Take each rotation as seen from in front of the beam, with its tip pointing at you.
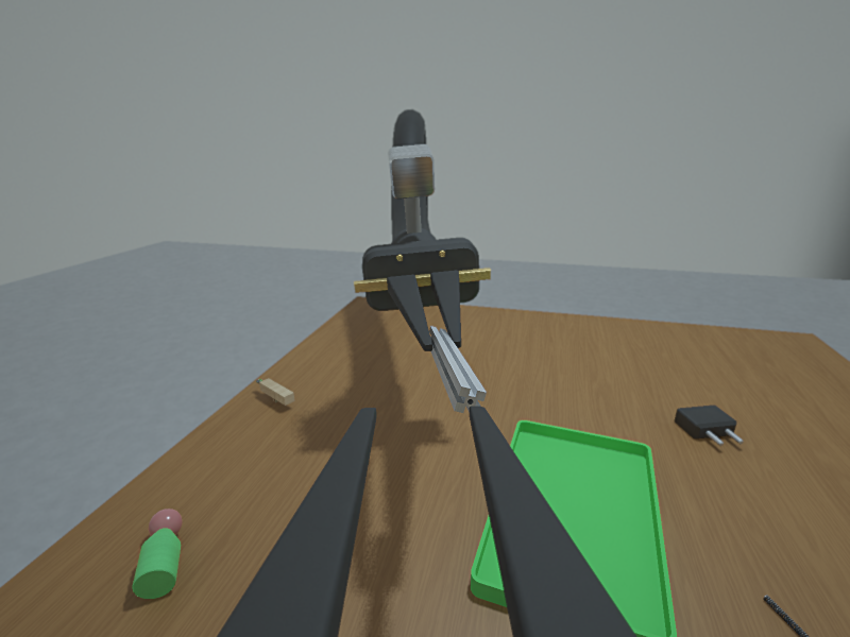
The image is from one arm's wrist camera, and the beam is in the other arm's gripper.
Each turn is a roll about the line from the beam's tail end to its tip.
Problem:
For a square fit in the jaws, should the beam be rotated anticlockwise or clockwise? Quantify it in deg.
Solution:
anticlockwise, 21 degrees
